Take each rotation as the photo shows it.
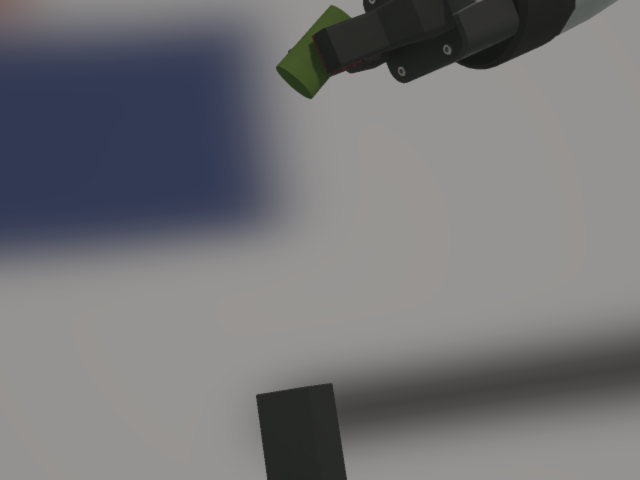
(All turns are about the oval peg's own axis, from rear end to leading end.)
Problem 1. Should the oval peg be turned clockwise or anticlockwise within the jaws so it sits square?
clockwise
